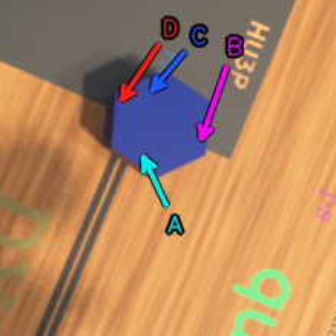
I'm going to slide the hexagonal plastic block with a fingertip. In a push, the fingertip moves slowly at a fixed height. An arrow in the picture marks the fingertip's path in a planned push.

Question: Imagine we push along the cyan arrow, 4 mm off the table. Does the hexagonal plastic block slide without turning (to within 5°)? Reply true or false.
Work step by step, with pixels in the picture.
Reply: The push goes from (166, 204) to (143, 157).
In the picture, it goes mostly up.
The center of mass is at (154, 124).
The push's line passes left of the center of mass.
Pushing up, left of the center of mass, turns it clockwise.
Answer: false
